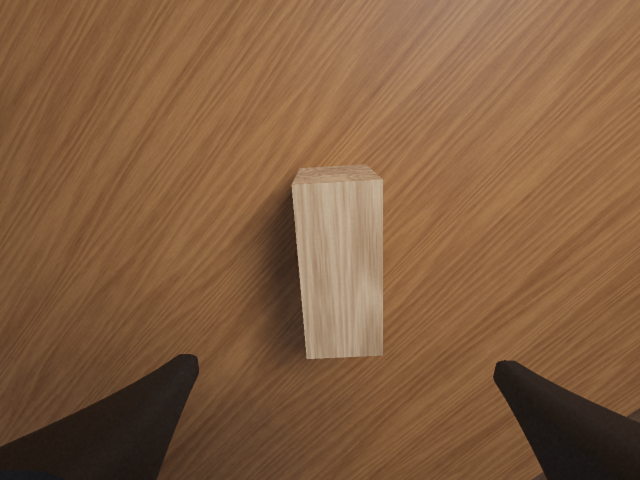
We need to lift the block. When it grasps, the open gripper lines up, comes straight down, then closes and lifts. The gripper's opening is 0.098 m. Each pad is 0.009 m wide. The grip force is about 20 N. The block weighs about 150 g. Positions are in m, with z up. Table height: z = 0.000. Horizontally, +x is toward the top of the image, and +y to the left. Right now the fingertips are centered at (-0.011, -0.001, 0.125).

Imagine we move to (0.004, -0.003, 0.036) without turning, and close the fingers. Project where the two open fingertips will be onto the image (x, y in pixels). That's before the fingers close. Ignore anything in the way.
(252, 237) and (426, 240)

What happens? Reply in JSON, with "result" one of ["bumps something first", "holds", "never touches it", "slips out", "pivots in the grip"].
{"result": "holds"}

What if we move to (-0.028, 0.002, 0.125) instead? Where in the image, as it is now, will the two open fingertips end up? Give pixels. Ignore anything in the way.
(196, 405) and (478, 410)
